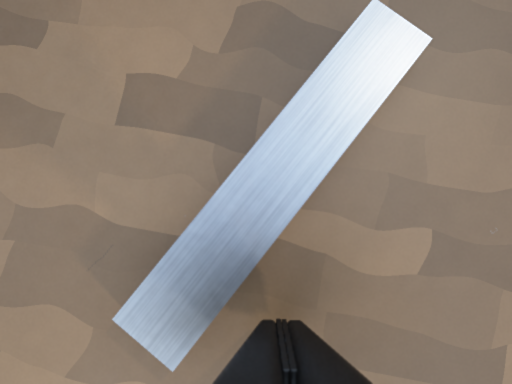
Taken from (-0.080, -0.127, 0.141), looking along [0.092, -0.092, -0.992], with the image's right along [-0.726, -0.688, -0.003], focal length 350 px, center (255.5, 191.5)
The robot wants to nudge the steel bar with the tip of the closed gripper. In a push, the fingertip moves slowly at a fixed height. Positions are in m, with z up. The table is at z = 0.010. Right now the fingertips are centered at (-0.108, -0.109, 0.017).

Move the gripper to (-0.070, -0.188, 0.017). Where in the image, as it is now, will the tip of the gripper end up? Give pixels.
(350, 98)

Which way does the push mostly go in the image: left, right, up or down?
up

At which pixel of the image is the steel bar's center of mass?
(279, 175)

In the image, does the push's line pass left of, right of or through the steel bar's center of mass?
Right of it

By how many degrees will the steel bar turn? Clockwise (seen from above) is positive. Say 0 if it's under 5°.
-8

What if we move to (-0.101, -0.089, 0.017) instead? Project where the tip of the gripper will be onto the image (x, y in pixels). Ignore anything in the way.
(224, 365)
